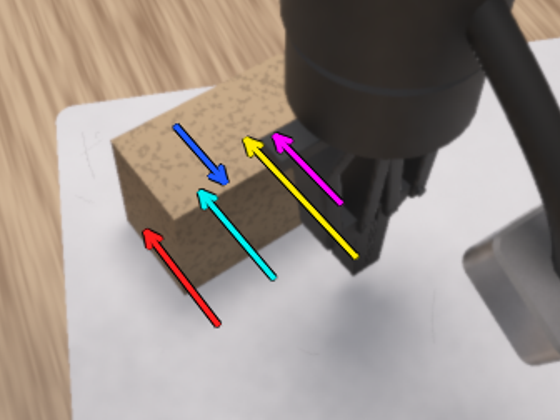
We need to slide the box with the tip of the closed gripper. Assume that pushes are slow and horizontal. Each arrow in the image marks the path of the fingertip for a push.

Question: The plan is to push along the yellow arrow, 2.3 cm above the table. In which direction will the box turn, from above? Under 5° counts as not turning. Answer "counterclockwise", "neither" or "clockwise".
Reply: counterclockwise
